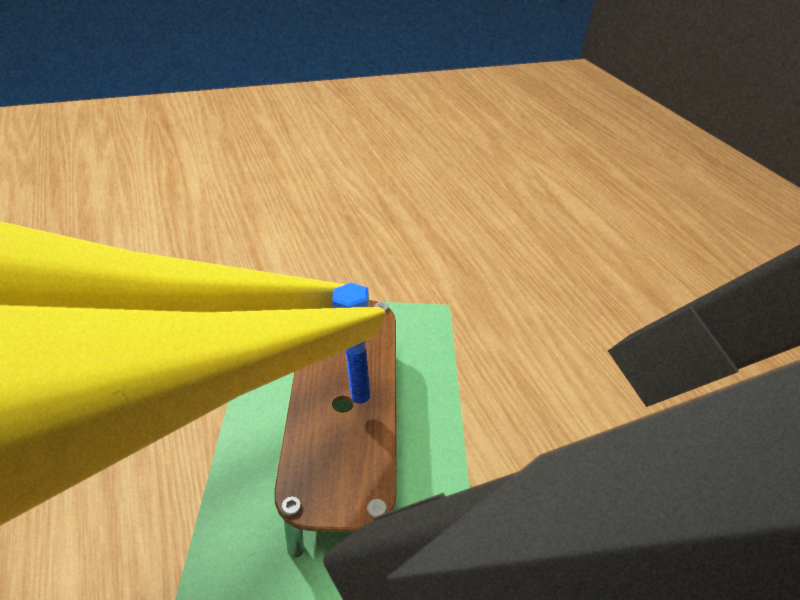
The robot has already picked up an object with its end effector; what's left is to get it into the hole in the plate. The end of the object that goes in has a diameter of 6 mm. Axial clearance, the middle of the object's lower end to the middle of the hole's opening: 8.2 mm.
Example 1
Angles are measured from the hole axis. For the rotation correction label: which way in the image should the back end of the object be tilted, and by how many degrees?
Right, 5°

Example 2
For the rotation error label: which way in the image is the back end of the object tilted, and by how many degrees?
Left, 5°

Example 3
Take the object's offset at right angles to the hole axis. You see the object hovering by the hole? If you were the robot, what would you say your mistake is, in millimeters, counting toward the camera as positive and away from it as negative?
+3.9 mm

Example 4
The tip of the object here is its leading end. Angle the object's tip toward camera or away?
away

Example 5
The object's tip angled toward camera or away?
toward
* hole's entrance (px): [342, 404]
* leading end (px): [360, 397]
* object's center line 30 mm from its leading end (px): [353, 320]
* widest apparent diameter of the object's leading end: 19 px
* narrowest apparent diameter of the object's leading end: 14 px
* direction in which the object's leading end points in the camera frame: [0.03, 0.80, 0.60]
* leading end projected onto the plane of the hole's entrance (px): [360, 414]
